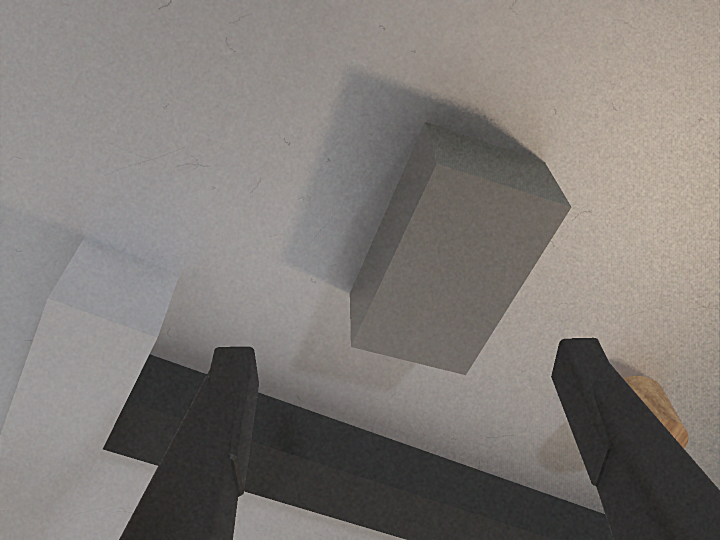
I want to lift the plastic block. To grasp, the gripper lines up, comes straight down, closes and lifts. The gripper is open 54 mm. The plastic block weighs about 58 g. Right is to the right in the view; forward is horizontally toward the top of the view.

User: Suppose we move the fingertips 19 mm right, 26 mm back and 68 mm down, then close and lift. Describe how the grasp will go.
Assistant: It's held firmly, and lifts cleanly.

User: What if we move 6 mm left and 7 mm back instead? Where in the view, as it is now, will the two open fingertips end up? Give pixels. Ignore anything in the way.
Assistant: (228, 392) and (516, 385)

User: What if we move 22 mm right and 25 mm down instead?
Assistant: (372, 282) and (624, 276)

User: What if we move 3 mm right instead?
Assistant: (274, 365) and (570, 357)
